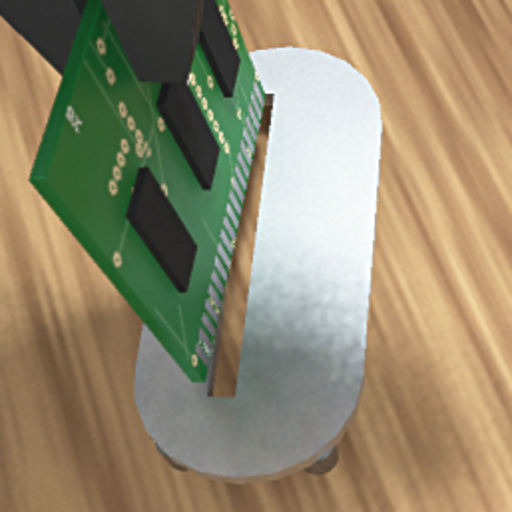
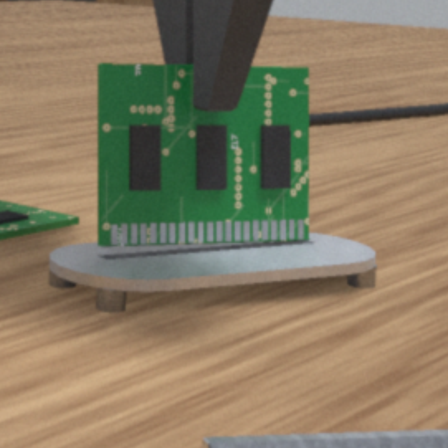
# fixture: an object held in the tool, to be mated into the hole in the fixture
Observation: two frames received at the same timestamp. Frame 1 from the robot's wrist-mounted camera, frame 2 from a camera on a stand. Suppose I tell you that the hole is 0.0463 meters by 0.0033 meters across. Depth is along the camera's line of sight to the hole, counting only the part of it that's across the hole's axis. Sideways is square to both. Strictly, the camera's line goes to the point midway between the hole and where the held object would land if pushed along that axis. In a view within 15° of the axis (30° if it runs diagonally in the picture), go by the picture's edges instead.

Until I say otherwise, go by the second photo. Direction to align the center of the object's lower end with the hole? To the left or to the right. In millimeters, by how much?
Right, 0.7 mm
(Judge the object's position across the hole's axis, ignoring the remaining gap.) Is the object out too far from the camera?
Yes
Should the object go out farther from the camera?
No
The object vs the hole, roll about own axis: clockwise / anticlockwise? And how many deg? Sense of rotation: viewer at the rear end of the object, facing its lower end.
Clockwise, 3°
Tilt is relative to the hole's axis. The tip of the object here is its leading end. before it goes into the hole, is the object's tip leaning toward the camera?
yes
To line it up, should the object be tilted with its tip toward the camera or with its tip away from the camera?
Tilt it 7° with its tip away from the camera.
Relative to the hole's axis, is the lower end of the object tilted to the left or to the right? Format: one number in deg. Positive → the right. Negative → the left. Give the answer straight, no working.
+3
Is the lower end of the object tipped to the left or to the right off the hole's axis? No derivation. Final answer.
Right
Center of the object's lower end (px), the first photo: [232, 229]
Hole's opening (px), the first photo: [243, 234]
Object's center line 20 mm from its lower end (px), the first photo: [162, 101]
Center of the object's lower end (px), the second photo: [206, 243]
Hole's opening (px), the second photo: [209, 249]
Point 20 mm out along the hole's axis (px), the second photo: [215, 142]
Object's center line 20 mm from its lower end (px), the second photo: [206, 135]
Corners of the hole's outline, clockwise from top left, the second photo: [96, 255], [305, 239], [316, 243], [106, 259]
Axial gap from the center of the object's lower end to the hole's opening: 0.8 mm
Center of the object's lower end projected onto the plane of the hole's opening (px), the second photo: [206, 247]
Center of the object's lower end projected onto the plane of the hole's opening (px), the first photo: [234, 233]
